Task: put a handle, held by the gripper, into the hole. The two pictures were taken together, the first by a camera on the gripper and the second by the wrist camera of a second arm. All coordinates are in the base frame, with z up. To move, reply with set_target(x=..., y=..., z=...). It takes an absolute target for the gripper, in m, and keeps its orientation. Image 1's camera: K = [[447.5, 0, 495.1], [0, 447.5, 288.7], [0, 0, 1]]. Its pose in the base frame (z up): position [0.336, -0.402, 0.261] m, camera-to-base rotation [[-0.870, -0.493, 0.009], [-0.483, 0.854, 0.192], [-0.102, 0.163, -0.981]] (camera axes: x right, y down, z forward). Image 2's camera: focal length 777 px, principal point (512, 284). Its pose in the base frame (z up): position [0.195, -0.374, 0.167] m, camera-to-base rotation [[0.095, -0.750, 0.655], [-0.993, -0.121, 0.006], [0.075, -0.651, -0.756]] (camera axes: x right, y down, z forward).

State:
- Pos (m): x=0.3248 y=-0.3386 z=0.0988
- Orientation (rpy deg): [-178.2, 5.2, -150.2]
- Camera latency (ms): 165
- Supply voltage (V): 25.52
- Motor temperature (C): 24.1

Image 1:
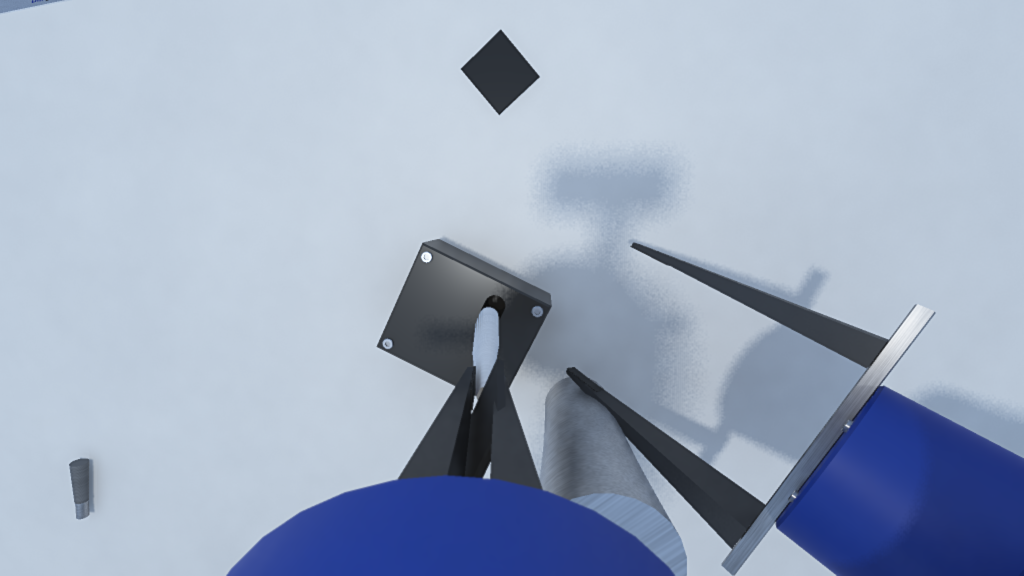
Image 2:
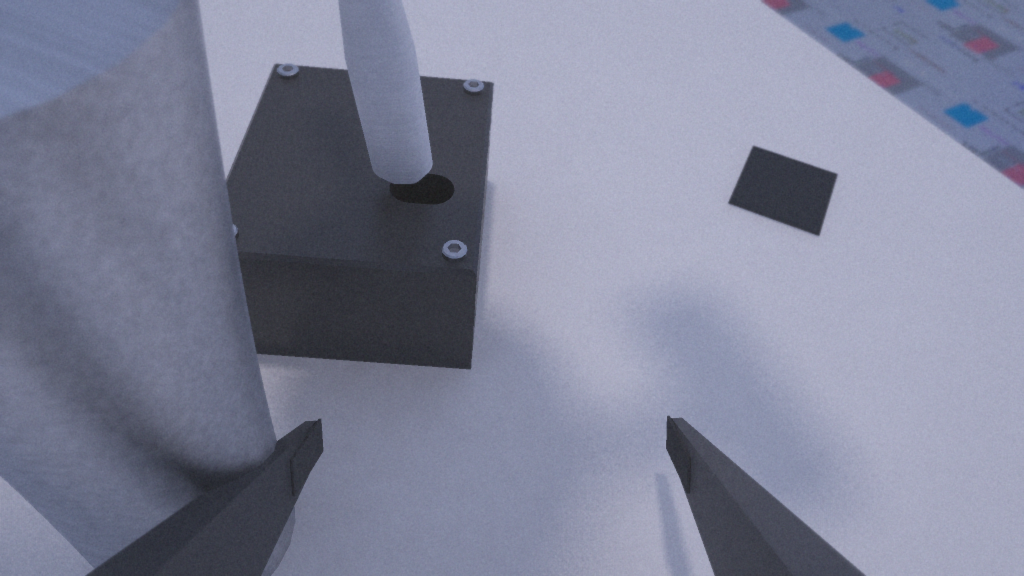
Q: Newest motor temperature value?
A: 24.1 C
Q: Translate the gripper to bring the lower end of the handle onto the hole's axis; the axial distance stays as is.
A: set_target(x=0.3242, y=-0.3429, z=0.0988)
